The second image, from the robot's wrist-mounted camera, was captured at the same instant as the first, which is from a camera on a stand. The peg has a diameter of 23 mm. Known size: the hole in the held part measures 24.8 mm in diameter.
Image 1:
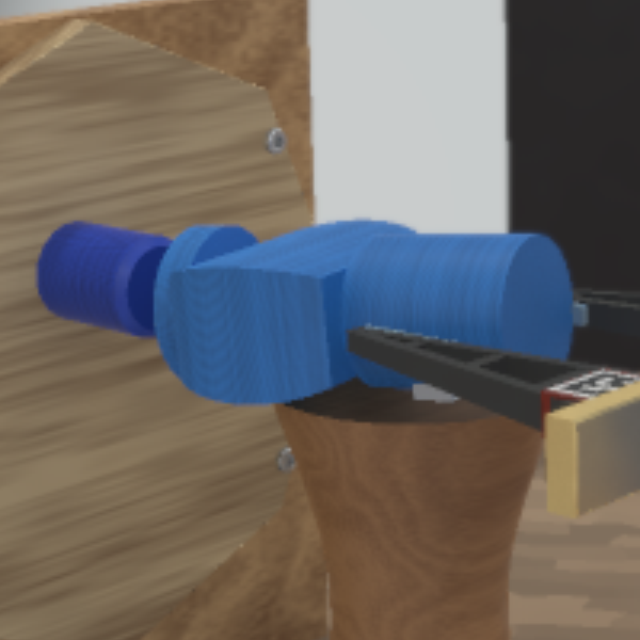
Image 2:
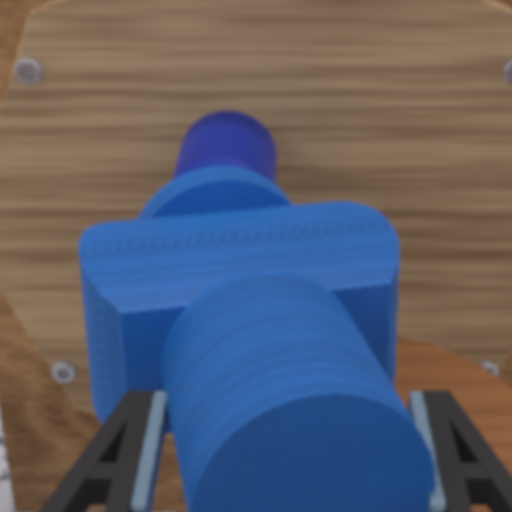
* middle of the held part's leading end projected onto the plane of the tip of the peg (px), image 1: x=160, y=296
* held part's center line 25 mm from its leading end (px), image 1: x=297, y=307

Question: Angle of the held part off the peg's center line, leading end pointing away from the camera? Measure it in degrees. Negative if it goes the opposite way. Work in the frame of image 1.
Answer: -10

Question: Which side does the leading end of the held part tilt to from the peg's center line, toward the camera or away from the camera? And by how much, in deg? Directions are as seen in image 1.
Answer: 10° toward
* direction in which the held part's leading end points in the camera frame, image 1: [-0.81, 0.00, 0.59]
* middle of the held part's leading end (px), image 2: x=217, y=247
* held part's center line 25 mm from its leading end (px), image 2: x=238, y=303
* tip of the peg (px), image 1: x=159, y=288
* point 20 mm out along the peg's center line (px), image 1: x=221, y=301
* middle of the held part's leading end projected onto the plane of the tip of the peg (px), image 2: x=221, y=218
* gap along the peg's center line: 13.0 mm
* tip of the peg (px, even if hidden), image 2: x=220, y=210
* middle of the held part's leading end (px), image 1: x=199, y=305

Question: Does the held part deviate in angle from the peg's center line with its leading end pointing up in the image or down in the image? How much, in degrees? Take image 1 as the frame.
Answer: 9° down

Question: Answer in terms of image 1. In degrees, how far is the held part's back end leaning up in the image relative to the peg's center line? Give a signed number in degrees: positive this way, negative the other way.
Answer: +9
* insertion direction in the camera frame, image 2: [0.00, -0.42, 0.91]
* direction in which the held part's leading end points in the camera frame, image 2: [-0.22, -0.34, 0.92]
